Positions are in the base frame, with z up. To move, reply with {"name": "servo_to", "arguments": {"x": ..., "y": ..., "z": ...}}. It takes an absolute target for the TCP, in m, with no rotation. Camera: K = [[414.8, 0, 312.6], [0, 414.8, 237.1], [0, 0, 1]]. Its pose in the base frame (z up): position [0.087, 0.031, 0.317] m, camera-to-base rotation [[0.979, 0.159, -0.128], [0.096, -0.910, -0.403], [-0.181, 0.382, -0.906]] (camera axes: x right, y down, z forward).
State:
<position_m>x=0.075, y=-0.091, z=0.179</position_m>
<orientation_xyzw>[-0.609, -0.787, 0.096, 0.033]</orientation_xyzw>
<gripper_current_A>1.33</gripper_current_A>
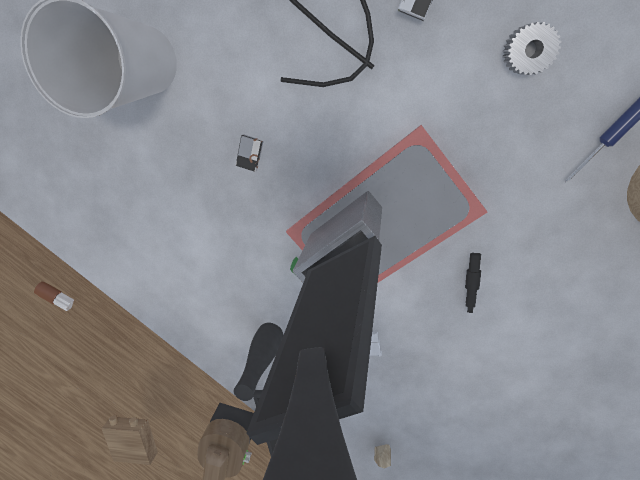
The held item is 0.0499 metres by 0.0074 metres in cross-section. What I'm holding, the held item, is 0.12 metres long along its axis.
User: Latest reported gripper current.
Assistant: 1.33 A
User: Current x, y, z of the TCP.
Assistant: x=0.075, y=-0.091, z=0.179
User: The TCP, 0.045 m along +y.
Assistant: {"name": "servo_to", "arguments": {"x": 0.075, "y": -0.046, "z": 0.179}}
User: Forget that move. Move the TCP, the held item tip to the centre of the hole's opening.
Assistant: {"name": "servo_to", "arguments": {"x": 0.068, "y": -0.099, "z": 0.166}}
